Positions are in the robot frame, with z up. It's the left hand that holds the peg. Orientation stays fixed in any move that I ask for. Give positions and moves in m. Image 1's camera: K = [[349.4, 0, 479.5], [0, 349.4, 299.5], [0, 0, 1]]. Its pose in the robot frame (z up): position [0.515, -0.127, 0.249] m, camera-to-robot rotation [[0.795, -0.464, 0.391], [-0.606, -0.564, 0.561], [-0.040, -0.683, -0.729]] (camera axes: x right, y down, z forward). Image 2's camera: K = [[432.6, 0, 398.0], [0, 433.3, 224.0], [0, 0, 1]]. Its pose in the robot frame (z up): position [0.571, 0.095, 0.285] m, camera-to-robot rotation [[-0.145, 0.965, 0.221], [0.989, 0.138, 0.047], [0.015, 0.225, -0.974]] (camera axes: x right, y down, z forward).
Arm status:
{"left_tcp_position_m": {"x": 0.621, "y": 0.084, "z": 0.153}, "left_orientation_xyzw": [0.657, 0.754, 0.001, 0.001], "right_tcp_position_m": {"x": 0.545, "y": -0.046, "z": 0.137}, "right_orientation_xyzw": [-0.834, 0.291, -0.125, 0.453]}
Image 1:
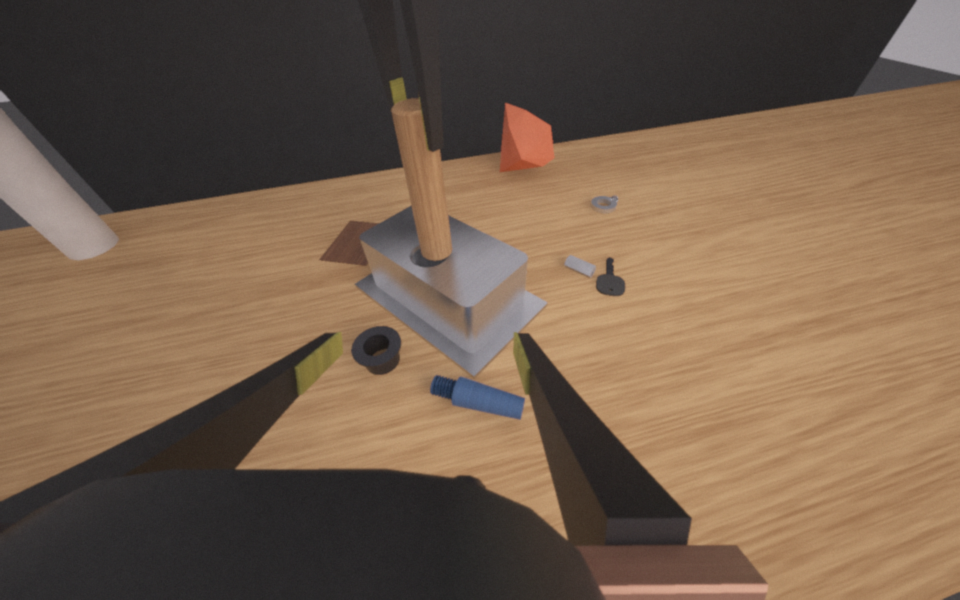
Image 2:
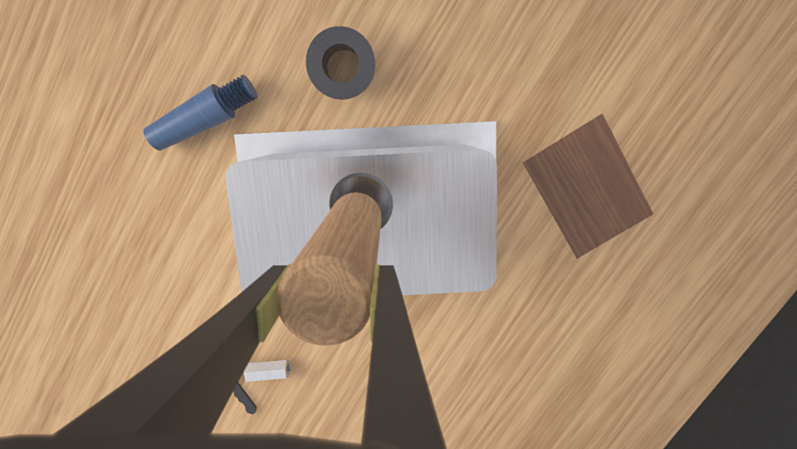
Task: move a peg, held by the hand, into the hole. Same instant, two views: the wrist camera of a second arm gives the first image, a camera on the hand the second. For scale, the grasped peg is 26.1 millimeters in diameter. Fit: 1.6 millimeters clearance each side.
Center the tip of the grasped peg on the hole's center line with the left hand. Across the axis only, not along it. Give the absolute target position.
{"x": 0.614, "y": 0.086, "z": 0.153}
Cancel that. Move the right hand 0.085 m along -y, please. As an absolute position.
{"x": 0.545, "y": -0.131, "z": 0.137}
